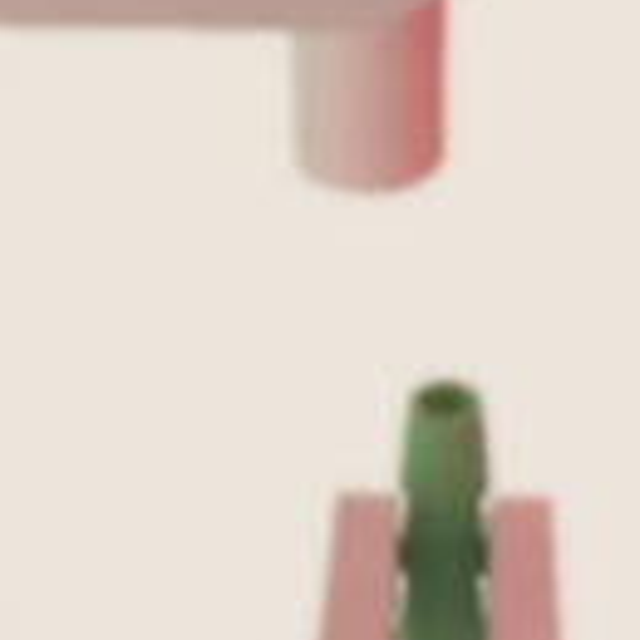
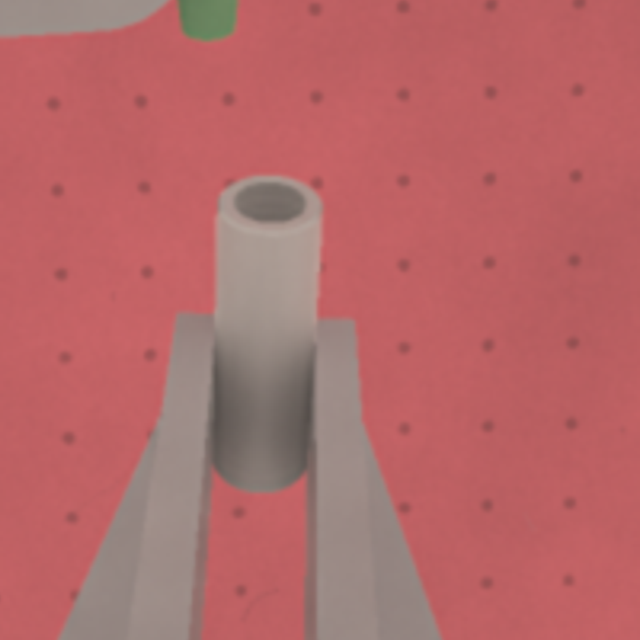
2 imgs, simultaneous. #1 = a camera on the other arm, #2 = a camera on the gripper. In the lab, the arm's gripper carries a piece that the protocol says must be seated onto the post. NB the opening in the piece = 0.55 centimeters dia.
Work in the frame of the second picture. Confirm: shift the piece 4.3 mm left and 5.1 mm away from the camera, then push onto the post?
No. Swing the piece's rear end 2° right, pivoting on its leading end. Then make that move, and slide it straight on.

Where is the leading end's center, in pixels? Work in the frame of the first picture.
(368, 154)

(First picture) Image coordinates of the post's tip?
(445, 402)

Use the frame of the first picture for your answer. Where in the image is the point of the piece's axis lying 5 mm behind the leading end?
(367, 72)

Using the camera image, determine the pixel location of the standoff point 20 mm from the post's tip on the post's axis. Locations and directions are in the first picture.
(451, 75)

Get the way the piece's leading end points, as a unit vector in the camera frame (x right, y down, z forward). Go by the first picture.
[-0.01, 0.77, 0.63]

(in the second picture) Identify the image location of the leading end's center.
(270, 202)

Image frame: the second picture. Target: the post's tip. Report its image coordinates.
(208, 28)

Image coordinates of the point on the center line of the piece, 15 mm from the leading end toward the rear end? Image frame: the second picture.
(264, 358)

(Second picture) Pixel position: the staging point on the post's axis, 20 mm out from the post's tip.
(214, 250)

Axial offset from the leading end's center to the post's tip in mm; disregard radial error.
12.0 mm

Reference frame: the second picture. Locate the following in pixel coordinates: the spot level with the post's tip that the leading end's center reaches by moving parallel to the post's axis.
(269, 61)

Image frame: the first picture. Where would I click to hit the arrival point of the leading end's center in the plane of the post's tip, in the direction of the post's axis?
(369, 340)

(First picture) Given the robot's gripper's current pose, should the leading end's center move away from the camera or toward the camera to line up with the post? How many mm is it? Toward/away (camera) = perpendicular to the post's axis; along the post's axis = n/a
5.3 mm toward

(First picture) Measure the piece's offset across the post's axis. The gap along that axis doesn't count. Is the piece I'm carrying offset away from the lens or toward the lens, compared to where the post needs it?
It's offset away from the lens.
